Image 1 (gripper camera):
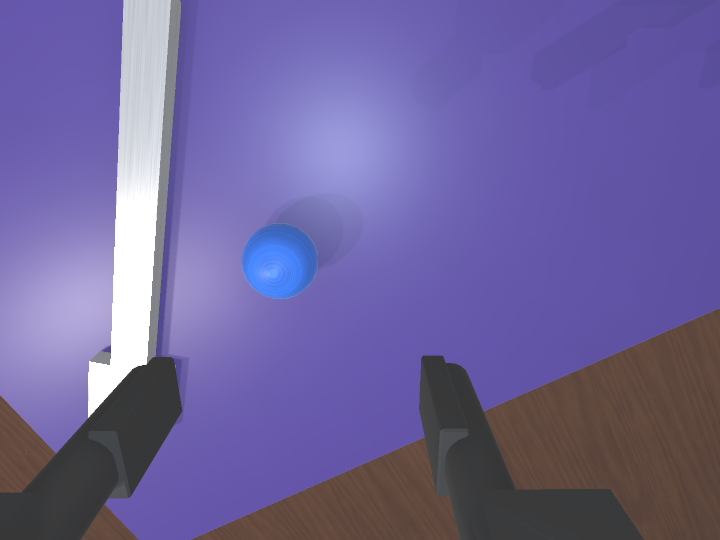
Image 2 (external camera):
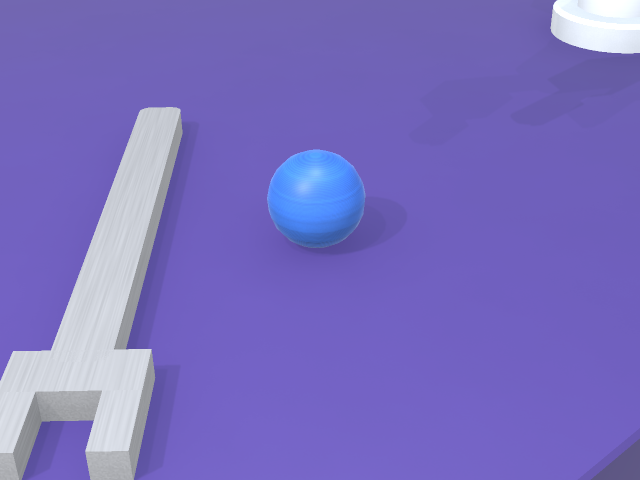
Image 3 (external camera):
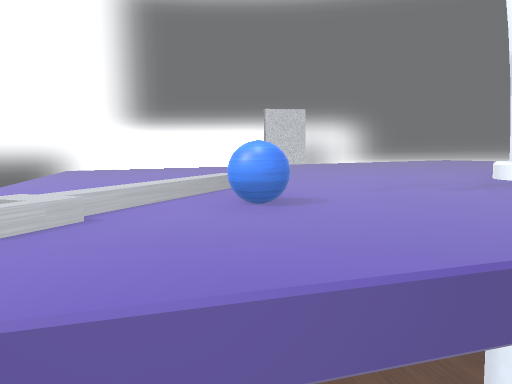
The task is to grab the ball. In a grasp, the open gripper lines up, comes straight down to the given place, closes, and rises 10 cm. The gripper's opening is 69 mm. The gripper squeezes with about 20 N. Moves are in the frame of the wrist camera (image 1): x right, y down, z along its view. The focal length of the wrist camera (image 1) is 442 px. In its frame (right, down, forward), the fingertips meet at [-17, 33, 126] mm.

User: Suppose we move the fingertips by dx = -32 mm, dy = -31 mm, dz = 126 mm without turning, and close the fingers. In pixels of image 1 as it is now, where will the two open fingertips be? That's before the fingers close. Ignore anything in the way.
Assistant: [212, 273] and [333, 272]

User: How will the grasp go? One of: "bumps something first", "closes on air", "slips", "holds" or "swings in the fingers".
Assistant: slips
